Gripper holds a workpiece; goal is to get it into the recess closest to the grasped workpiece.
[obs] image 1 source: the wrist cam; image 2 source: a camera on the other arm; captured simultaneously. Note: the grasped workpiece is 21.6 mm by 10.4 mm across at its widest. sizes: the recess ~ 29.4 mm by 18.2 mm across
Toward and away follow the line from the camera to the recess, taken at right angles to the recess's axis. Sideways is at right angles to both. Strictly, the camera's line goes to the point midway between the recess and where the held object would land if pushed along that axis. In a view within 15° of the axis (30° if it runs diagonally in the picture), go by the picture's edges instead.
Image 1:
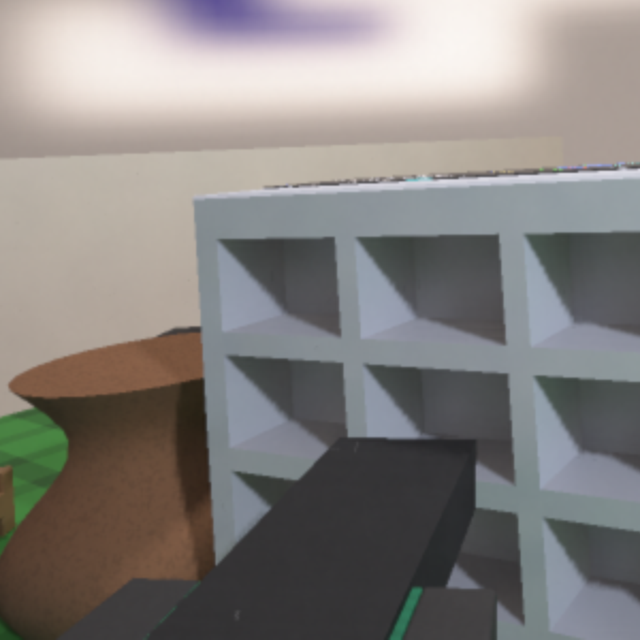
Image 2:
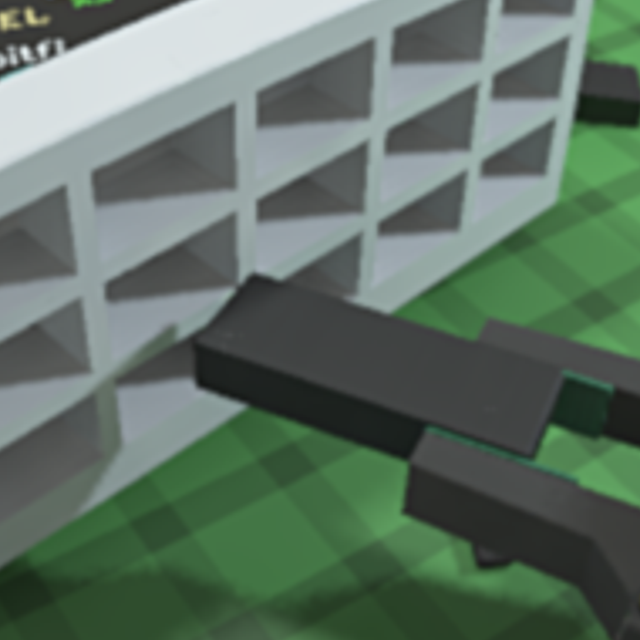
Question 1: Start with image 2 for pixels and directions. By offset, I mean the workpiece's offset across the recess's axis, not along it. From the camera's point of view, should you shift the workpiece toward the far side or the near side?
The near side

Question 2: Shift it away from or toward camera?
Toward

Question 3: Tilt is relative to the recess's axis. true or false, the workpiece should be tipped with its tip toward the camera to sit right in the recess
false

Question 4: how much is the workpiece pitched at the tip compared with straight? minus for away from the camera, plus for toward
+12°

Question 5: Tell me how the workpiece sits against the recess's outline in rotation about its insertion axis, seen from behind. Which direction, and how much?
Clockwise, 3 degrees

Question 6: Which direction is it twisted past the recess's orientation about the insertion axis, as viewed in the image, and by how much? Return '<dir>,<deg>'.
clockwise,3

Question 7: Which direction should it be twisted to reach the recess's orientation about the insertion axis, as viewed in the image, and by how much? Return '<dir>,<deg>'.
counterclockwise,3

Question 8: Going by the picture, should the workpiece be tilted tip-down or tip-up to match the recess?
tip-up

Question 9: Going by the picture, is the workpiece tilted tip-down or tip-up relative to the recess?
tip-down

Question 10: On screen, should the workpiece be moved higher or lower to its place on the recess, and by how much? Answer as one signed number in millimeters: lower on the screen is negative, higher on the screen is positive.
+0.9 mm

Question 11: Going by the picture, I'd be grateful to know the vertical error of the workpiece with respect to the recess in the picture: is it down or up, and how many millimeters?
Down, 0.9 mm
